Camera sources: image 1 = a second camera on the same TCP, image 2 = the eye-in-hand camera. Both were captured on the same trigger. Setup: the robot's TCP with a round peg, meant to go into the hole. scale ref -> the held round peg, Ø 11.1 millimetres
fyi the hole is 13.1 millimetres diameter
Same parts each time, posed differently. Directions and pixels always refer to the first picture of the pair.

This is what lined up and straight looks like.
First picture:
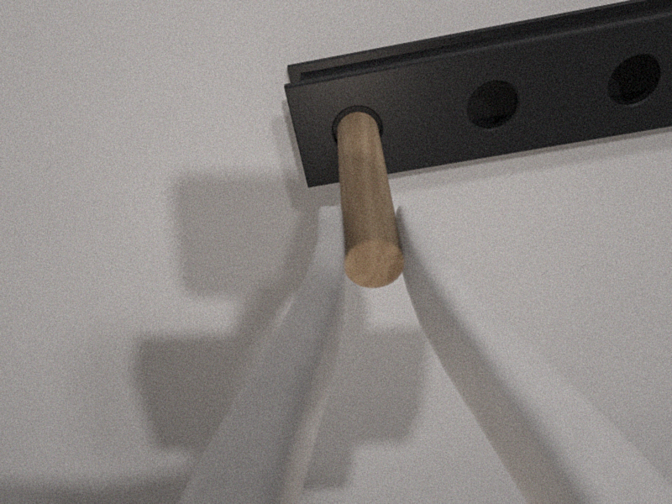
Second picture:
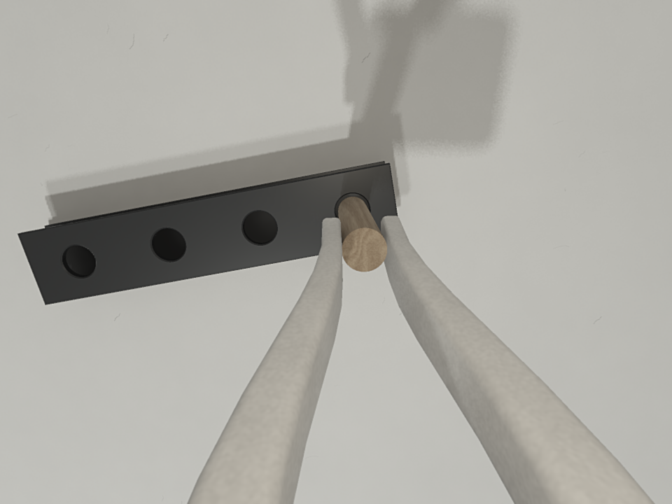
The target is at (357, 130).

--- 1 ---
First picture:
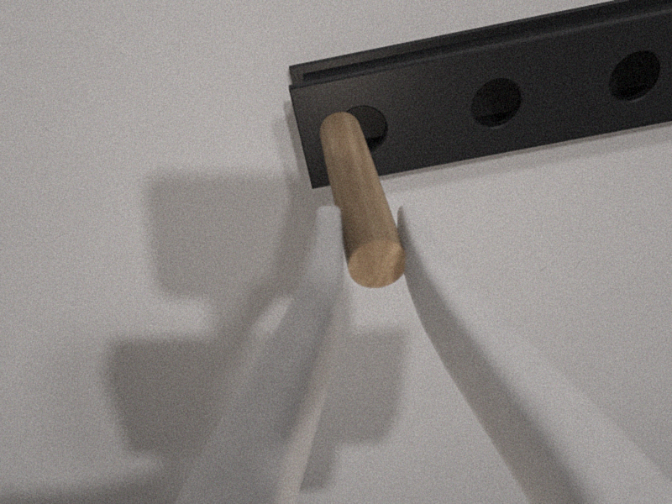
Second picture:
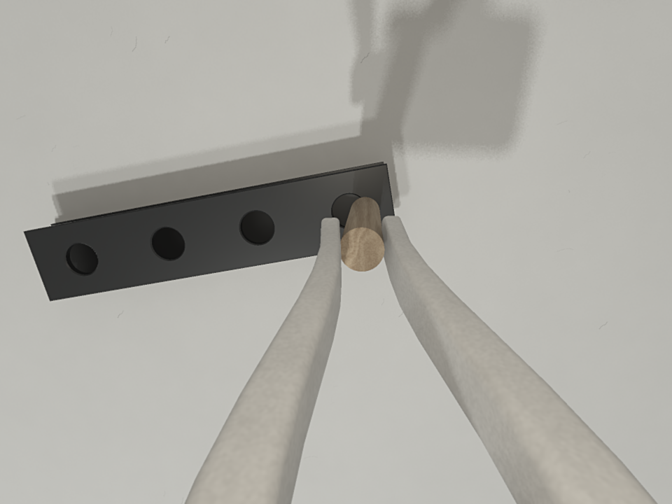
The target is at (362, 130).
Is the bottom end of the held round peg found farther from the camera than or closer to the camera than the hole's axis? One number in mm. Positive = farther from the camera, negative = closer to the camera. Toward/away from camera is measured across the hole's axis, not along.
-1.2

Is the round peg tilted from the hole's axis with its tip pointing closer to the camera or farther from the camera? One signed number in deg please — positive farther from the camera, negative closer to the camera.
-1

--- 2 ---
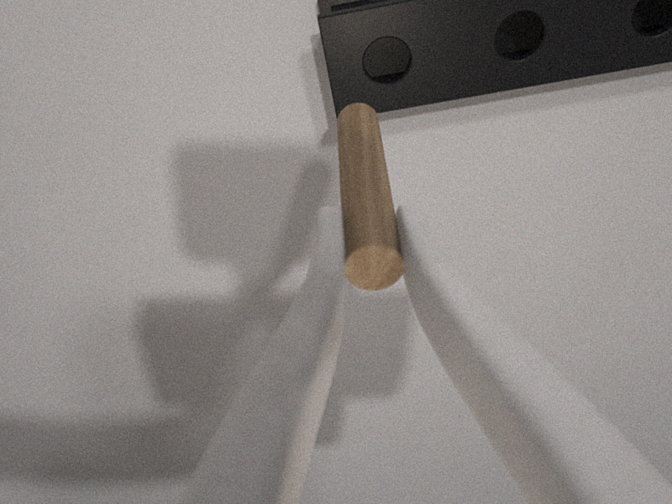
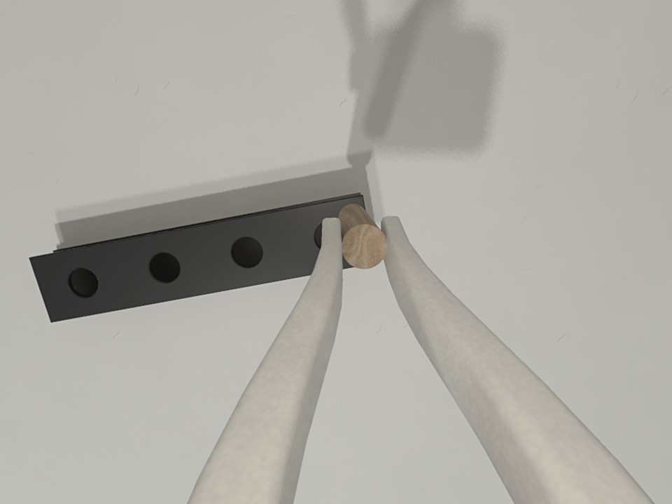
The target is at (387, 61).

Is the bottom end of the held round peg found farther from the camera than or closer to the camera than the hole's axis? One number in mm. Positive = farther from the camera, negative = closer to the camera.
7.9

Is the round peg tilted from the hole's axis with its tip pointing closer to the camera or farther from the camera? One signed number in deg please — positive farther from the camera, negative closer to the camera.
0

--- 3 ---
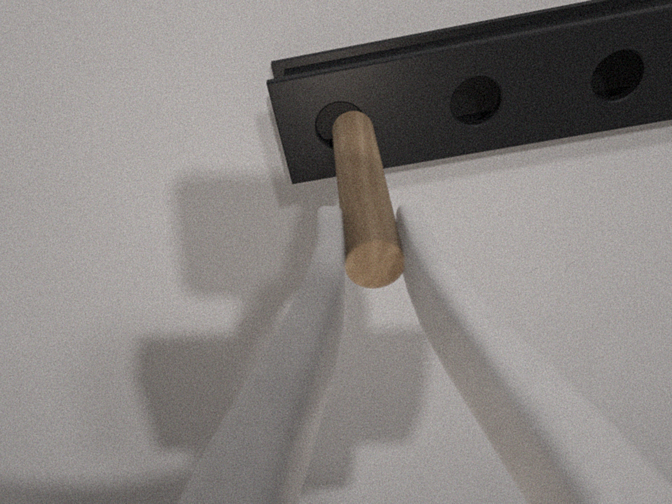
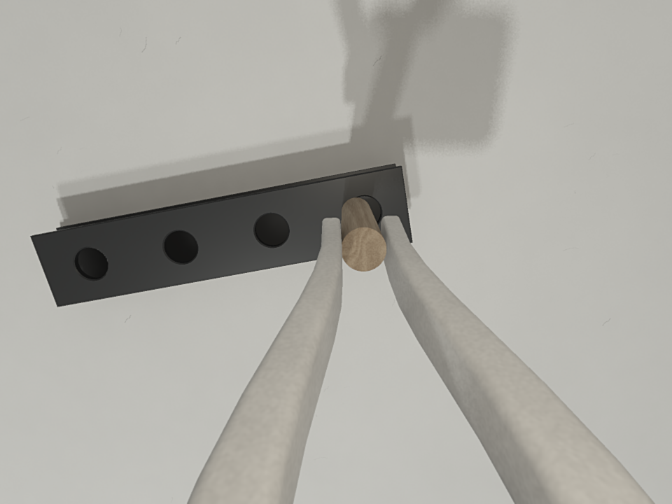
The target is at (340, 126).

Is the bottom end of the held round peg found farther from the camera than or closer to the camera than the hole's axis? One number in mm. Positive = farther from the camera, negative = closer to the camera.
1.0

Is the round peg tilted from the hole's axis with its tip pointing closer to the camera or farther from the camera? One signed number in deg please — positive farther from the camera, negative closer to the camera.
-1
